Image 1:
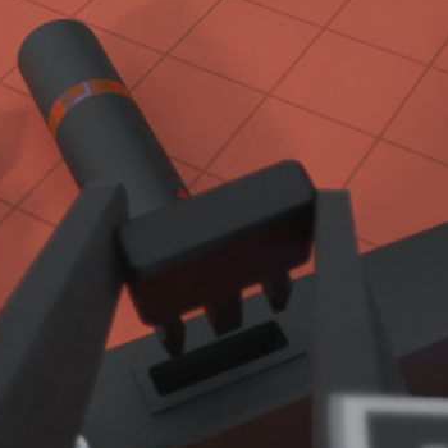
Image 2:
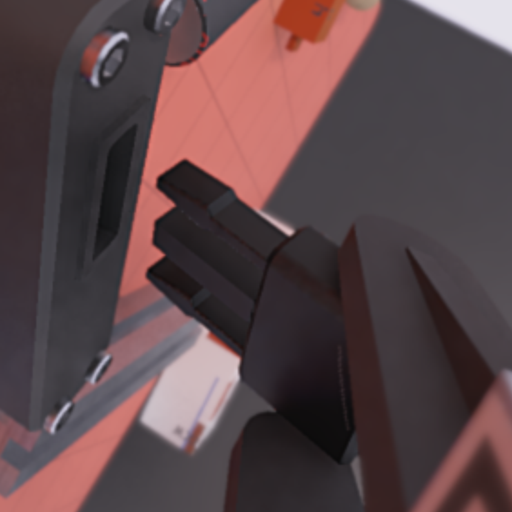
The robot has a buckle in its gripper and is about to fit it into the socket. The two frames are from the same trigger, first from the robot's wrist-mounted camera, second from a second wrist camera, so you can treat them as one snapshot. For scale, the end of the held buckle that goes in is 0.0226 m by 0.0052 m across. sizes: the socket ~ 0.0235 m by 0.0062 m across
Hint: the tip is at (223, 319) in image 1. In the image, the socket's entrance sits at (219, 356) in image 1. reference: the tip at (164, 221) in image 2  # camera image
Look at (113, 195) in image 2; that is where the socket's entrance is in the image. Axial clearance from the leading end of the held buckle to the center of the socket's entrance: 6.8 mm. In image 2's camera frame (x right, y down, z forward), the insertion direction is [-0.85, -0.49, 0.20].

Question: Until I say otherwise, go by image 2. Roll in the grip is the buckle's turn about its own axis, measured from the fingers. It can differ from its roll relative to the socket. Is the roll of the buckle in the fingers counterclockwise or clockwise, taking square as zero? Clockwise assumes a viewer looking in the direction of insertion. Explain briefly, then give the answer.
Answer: Across its tip, its midline runs from (150, 231) to (178, 211)
Square in the fingers, that would run from (152, 223) to (175, 218)
So it's rolled about 28° counterclockwise
=> Counterclockwise
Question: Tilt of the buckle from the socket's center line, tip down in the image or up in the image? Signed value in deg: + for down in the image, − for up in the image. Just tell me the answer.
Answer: -6
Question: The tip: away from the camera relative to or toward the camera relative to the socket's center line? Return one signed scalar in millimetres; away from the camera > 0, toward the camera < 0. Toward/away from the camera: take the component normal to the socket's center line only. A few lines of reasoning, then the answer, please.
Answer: Image 2: tip at (164, 221), socket at (113, 195)
Image 1: tip at (223, 319), socket at (219, 356)
Let g be the gap along the axis, d the offset away from image 2's camera, and s the offset downward in image 2
s ≈ -0.6 mm
In image 2 it looks 7.3 mm out along the axis: 0.95 g + 0.31 d = 7.3
In image 1 it looks 5.9 mm out along the axis: 0.53 g + 0.71 d - 0.46 s = 5.9
Solving: g = 6.7 mm, d = 2.9 mm
=> +2.9
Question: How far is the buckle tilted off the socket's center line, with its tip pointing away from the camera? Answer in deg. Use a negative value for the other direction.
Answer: +11
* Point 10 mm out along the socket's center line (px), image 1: (217, 323)
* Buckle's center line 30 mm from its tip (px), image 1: (218, 235)
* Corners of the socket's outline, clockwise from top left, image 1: (146, 368), (275, 318), (291, 345), (159, 398)
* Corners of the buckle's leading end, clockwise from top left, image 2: (156, 176), (186, 156), (171, 259), (144, 279)
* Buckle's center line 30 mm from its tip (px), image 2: (346, 365)
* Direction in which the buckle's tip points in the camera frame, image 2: [-0.75, -0.54, 0.38]
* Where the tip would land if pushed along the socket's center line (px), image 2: (121, 195)
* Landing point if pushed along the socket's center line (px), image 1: (224, 342)
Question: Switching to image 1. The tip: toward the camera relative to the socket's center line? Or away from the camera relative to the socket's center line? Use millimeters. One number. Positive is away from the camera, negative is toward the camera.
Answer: +2.7
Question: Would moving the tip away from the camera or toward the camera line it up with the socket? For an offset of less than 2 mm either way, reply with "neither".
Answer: Toward
